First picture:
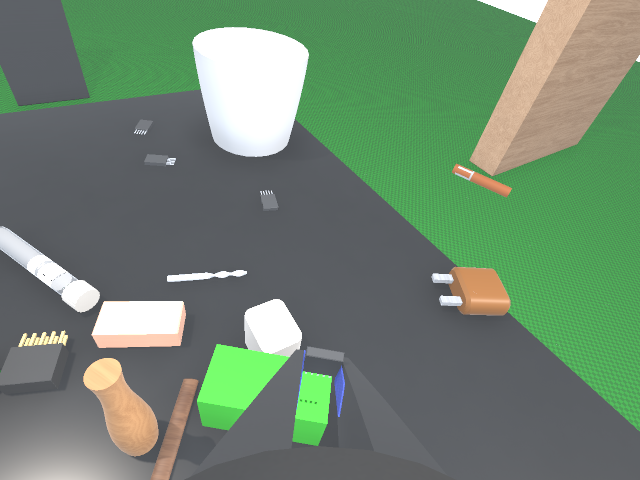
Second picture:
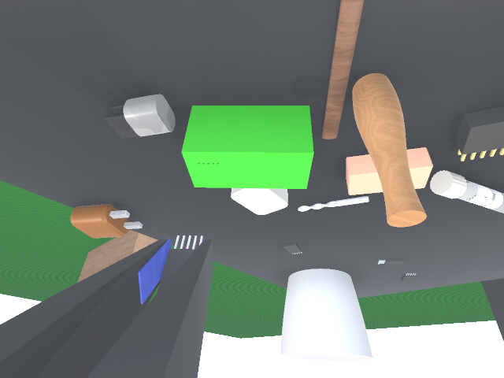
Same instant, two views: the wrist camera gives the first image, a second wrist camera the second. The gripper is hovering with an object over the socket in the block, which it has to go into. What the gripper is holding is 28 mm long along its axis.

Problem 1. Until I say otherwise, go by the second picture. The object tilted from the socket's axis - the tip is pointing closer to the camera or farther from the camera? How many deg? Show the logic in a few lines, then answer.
Tip at (190,236)
10 mm back along its center line: (185,256)
If it were straight, that would be at (186,258)
The difference has a component of 1.5 px closer to the camera
At about 0.84 px/mm, that's 1.5 / 0.84 = 1.8 mm
Its rear end leans asin(1.8 / 10) = 10° that way, so its tip points farther from the camera
Final answer: 10° farther
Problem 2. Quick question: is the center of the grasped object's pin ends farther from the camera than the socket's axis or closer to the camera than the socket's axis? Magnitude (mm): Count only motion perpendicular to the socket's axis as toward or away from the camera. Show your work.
The second picture: tip at (190,236), socket at (208,163)
The first picture: tip at (317,374), socket at (305,401)
Let g be the gap along the axis, d the offset away from the second picture's camera, and s the offset to the right in the second picture
s ≈ -2.7 mm
In the second picture it looks 31.6 mm out along the axis: 0.79 g + 0.61 d + 0.01 s = 31.6
In the first picture it looks 11.1 mm out along the axis: 0.38 g + 0.91 d + 0.13 s = 11.1
Solving: g = 44.7 mm, d = -6.1 mm
Final answer: 6.1 mm closer
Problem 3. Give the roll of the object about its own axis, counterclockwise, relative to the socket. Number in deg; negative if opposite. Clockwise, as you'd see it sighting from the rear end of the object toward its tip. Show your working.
Across its tip, its midline runs from (177,235) to (202,236)
Matched to the socket, that would run from (177,235) to (202,236)
So it's rolled about 0°
Final answer: 0
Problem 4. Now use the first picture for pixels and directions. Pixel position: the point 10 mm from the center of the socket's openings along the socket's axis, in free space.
(308,393)
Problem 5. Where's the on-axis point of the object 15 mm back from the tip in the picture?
(321,364)
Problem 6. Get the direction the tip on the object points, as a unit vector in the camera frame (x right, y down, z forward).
[-0.11, 0.57, 0.81]
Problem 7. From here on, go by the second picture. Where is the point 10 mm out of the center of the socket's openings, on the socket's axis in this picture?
(205,179)
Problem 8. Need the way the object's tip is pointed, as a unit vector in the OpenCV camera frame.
[0.04, -0.72, 0.69]
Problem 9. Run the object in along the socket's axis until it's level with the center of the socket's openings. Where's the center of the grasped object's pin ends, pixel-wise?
(204,155)
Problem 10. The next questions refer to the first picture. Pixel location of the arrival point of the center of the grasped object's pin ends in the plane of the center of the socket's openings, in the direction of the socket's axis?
(305,414)
